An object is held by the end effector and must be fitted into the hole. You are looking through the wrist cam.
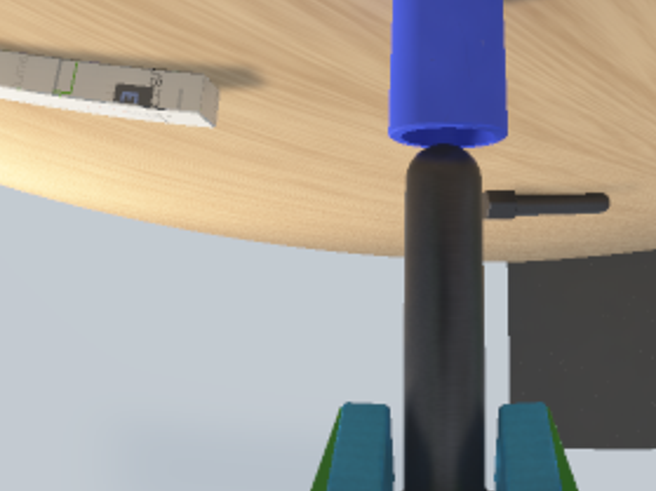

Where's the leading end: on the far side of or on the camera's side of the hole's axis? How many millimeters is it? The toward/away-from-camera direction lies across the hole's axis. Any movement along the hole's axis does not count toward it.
0.1 mm to the far side

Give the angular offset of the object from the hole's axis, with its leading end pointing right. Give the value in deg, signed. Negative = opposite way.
0
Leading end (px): (443,144)
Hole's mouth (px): (448,137)
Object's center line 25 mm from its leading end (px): (444,283)
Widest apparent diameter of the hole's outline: 94 px
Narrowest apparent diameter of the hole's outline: 20 px
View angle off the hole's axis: 78°
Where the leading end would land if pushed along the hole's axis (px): (443,137)
